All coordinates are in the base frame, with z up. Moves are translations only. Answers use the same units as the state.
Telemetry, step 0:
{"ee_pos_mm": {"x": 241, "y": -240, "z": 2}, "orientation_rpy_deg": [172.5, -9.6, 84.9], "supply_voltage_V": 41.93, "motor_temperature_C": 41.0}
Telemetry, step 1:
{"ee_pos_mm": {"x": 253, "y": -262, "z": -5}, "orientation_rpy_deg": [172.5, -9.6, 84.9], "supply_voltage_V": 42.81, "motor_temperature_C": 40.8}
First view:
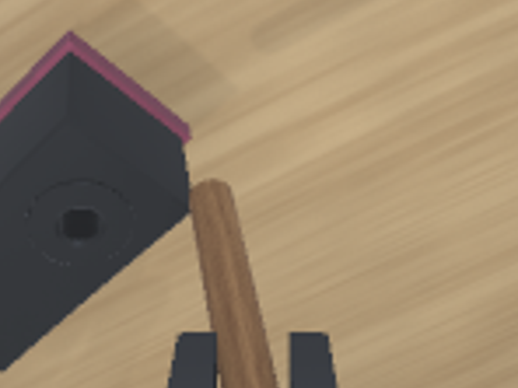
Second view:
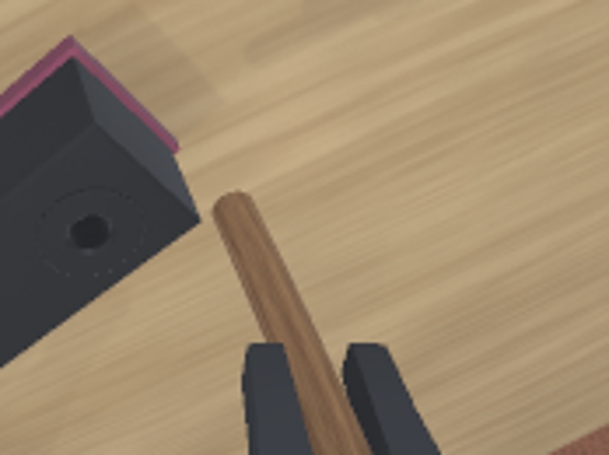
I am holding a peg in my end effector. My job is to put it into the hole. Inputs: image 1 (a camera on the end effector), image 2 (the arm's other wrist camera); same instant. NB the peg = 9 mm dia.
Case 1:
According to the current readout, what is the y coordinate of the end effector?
-262

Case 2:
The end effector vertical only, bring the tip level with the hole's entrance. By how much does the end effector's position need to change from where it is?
{"x": 0, "y": 0, "z": -8}

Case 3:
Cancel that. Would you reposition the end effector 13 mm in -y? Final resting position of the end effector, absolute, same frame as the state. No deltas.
{"x": 253, "y": -275, "z": -5}
